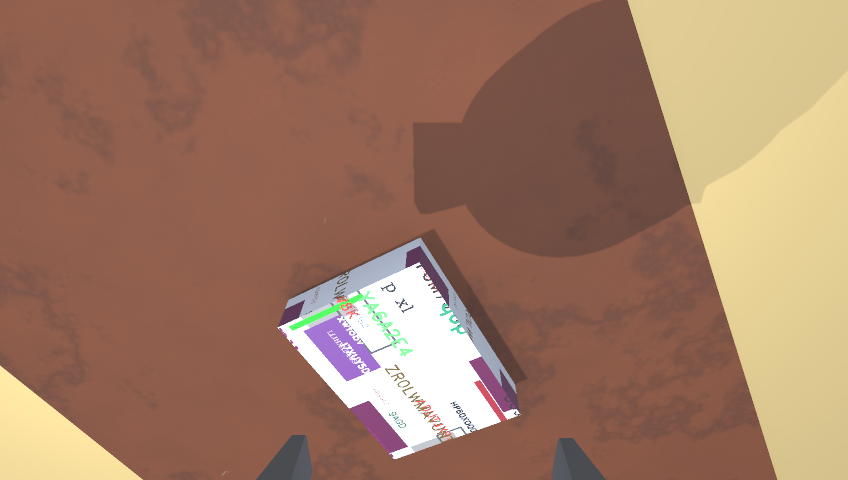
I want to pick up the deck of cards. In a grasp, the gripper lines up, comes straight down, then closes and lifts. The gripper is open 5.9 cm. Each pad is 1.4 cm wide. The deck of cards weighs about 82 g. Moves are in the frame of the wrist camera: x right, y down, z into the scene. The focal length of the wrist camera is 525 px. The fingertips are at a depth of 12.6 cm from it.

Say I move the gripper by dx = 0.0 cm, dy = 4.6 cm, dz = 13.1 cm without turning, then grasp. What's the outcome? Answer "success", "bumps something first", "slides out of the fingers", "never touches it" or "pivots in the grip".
slides out of the fingers

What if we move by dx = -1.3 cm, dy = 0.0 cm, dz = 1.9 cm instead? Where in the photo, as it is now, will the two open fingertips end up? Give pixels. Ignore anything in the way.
(276, 423) and (488, 426)

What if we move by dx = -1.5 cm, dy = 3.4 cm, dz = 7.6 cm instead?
(313, 460) and (466, 462)

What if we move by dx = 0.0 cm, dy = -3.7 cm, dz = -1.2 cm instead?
(297, 302) and (568, 304)

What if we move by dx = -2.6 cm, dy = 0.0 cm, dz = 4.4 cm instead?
(259, 397) and (441, 399)
